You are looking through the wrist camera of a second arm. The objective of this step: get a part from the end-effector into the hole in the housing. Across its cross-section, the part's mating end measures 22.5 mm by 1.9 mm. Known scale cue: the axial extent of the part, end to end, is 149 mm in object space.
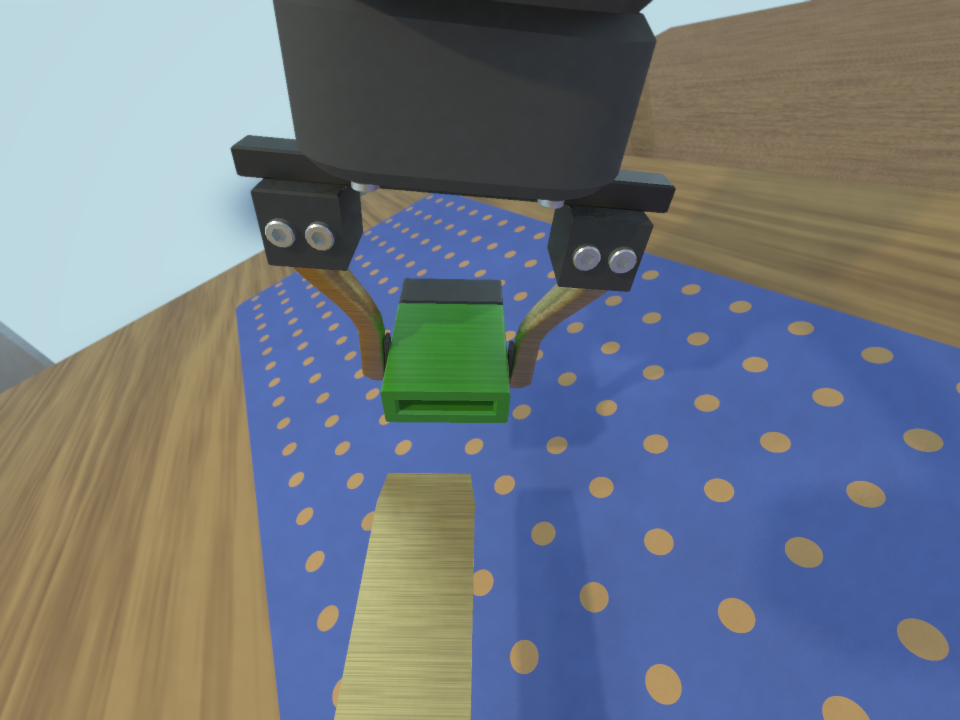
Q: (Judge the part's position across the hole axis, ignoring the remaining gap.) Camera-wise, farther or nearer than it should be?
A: Farther

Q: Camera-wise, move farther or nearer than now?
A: Nearer

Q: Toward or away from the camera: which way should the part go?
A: Toward the camera

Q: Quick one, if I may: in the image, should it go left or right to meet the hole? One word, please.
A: right

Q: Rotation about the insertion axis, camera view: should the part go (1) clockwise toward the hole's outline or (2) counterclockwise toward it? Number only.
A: 1

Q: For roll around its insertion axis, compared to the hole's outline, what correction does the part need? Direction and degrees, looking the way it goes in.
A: Clockwise 1.7°
